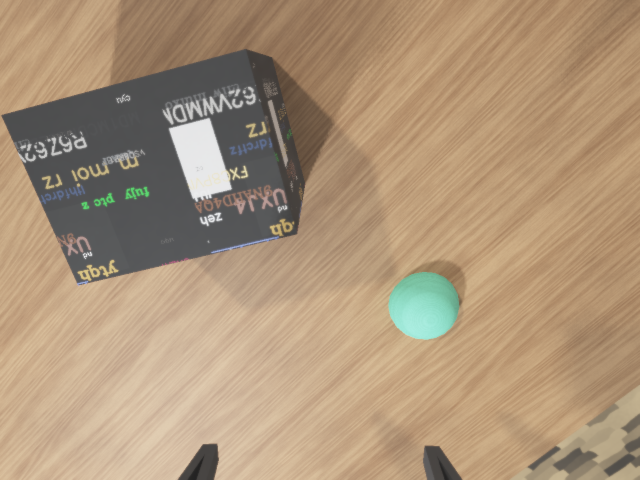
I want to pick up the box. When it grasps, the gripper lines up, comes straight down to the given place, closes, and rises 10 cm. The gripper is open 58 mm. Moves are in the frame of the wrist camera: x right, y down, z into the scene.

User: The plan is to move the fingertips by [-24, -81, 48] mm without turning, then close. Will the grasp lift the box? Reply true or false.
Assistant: false

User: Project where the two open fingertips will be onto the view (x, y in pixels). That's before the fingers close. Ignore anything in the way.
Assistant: [181, 185] and [333, 186]

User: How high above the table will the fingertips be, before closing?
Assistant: 24 mm
